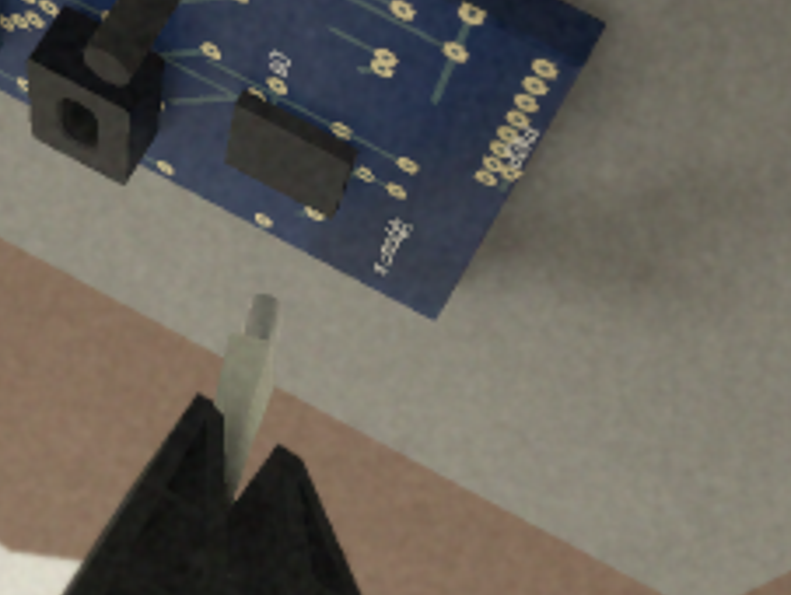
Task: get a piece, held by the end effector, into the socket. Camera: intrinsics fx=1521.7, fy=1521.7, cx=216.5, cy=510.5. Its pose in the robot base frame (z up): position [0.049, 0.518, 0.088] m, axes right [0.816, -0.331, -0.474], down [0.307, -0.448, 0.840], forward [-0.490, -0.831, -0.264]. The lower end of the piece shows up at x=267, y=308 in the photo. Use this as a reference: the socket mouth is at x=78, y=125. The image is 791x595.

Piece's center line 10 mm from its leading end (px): x=239, y=405
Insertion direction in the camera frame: [0.47, -0.84, 0.26]
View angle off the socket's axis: 65 degrees
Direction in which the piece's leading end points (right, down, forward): [0.27, -0.92, 0.27]
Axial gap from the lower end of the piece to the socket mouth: 1.3 mm
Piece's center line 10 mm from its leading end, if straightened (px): x=217, y=396
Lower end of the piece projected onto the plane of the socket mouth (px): x=274, y=297

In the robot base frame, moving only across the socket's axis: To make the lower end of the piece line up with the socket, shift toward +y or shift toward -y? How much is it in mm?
21.0 mm +y

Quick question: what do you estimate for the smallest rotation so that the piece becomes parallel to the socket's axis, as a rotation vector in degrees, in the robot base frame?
[-6, -11, 0]

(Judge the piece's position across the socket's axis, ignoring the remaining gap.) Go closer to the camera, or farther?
Closer.

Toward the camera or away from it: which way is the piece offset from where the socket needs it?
Away

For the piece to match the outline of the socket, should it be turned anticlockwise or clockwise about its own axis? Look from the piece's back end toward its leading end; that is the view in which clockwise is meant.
Clockwise

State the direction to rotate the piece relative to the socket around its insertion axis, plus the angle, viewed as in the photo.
clockwise, 10°

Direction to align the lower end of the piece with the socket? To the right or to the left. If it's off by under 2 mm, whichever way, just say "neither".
Left

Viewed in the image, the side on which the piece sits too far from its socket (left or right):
Right

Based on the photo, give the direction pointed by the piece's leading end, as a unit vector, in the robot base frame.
[-0.20, 0.10, -0.98]

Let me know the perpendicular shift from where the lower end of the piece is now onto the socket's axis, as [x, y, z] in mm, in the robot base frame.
[-12.9, 21.0, 0.0]

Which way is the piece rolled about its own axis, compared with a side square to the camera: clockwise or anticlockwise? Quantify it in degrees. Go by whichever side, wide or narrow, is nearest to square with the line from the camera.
10 degrees anticlockwise

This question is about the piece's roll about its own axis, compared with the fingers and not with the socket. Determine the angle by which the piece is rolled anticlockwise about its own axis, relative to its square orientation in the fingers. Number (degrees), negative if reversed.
26

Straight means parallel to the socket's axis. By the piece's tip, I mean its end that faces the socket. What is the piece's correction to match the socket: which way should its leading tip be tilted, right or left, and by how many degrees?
Right, 12 degrees

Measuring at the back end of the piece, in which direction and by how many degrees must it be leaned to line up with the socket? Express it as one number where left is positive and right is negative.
+12°
